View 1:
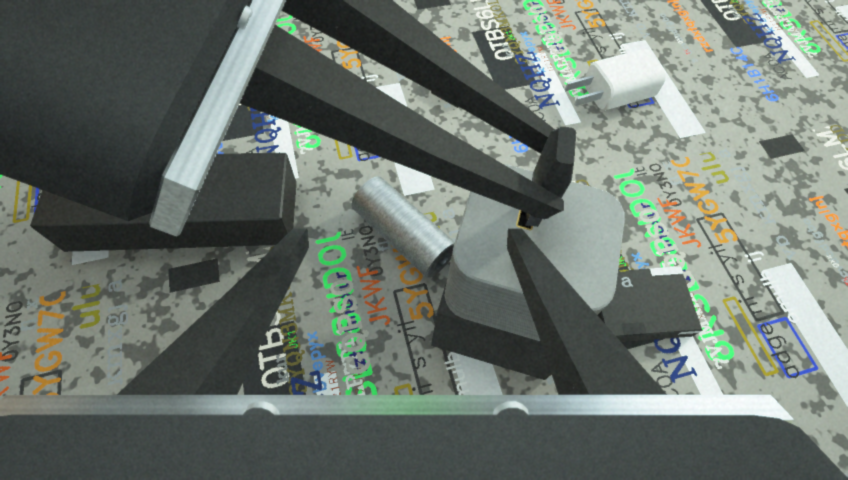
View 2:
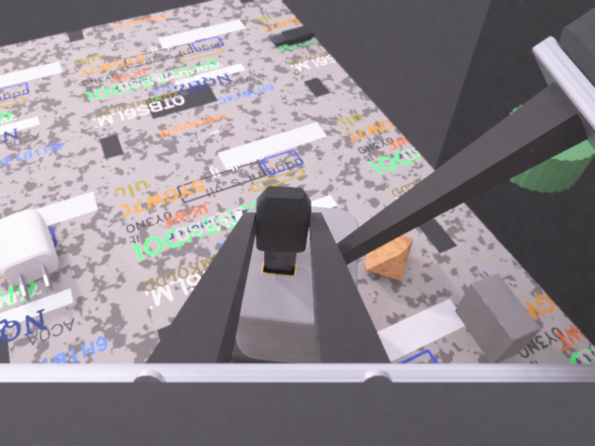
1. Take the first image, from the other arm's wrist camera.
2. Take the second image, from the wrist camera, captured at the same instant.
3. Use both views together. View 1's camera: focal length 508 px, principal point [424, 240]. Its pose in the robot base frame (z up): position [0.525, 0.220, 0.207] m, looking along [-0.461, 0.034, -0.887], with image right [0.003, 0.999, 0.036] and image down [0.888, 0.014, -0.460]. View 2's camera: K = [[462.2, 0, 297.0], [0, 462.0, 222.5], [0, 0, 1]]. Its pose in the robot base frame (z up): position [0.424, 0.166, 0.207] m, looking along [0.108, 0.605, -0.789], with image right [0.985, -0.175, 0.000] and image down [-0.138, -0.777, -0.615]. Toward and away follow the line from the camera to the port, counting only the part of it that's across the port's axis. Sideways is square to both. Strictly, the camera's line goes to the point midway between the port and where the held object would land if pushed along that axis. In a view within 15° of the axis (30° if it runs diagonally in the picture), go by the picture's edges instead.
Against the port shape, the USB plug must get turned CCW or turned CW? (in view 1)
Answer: CW

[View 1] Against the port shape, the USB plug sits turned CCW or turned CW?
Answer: CCW

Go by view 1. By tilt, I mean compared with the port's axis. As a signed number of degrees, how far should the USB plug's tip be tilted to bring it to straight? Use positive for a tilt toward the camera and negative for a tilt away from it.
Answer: +4°

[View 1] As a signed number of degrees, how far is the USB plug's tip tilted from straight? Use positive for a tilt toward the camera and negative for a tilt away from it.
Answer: -4°

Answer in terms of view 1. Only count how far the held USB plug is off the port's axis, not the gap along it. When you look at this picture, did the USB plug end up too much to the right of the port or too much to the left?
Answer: right
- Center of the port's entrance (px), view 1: [527, 212]
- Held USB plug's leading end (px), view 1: [533, 210]
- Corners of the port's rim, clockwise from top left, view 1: [524, 196], [537, 200], [530, 229], [517, 225]
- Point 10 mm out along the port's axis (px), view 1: [534, 197]
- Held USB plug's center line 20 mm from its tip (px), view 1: [547, 182]
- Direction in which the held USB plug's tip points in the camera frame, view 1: [-0.03, 0.40, 0.92]
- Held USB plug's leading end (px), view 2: [279, 262]
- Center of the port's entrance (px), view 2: [279, 268]
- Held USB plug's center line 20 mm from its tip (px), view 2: [281, 231]
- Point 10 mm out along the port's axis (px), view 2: [278, 254]
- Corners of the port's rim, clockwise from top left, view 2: [264, 262], [295, 265], [294, 275], [262, 272]
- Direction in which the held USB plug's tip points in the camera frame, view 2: [-0.07, 0.62, 0.78]
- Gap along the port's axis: 2.2 mm
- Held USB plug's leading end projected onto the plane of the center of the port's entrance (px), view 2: [279, 265]
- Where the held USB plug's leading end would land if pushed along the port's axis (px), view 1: [531, 214]

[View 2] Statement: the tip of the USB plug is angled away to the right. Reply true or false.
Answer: false

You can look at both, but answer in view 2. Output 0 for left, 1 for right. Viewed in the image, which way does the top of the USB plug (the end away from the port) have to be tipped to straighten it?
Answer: 0

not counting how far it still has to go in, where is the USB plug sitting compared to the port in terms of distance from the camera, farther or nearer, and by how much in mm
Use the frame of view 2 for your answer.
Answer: farther, 1.6 mm

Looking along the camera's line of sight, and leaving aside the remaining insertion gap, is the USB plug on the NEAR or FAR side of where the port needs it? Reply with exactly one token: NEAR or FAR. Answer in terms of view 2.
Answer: FAR
